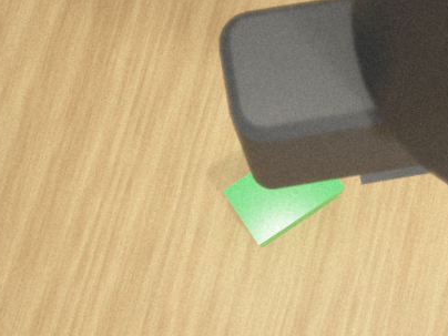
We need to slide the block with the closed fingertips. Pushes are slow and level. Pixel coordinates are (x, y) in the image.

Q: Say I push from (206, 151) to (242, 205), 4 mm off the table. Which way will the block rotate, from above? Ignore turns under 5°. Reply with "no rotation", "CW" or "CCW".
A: CCW
